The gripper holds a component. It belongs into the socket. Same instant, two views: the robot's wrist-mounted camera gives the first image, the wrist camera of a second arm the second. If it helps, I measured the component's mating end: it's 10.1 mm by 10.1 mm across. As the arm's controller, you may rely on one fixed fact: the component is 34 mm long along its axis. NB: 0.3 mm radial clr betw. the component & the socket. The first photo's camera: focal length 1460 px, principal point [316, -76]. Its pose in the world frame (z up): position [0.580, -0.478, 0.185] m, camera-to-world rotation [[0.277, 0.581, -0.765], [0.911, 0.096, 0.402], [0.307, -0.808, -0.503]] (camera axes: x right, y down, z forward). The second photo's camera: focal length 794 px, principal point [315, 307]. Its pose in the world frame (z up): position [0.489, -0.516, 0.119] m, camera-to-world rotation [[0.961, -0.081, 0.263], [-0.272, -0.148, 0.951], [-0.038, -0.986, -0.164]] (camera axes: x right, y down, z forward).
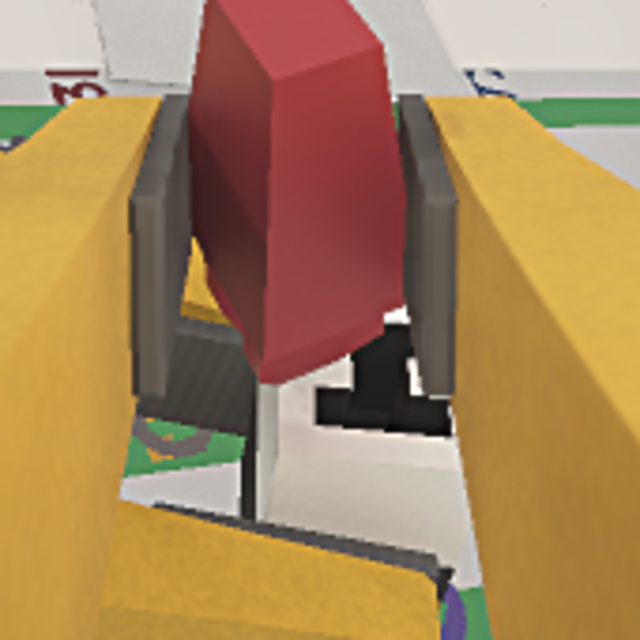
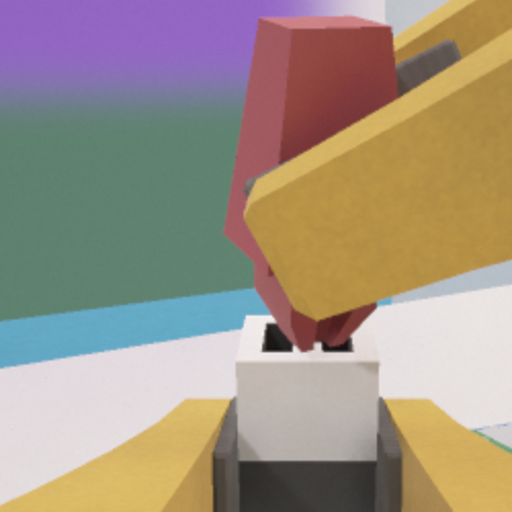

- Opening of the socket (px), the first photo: [380, 374]
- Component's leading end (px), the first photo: [293, 349]
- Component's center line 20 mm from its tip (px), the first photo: [293, 167]
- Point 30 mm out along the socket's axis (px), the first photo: [464, 89]
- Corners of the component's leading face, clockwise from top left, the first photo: [250, 337], [307, 314], [336, 362], [277, 386]
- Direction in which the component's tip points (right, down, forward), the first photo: [-0.01, 0.80, 0.59]
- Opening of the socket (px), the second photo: [307, 336]
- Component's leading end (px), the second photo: [312, 338]
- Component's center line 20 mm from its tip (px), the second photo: [318, 165]
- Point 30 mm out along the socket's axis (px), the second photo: [307, 81]
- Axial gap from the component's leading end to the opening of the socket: 2.5 mm
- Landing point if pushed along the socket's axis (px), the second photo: [312, 358]
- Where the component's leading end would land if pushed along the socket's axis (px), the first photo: [288, 370]

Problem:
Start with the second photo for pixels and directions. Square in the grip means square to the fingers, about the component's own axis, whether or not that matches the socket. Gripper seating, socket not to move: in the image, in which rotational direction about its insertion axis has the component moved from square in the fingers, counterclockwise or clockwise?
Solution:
Counterclockwise

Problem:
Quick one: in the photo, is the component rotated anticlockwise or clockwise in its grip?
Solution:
It's rotated anticlockwise in its grip.

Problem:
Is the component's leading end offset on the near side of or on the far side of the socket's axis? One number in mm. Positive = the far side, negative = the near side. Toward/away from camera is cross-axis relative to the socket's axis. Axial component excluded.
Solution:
-7.4

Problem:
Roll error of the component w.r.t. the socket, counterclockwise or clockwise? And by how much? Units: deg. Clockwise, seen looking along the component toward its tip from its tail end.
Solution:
Counterclockwise, 26°

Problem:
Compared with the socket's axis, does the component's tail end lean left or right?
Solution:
Right

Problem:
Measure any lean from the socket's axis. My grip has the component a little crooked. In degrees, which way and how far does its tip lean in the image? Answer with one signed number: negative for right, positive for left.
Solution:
2°

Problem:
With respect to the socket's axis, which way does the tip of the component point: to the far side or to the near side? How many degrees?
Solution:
Far side, 9°

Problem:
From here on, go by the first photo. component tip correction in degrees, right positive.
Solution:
-8

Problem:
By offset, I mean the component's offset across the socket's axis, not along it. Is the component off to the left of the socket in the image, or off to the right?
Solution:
It's off to the left.

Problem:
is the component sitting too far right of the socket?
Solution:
no
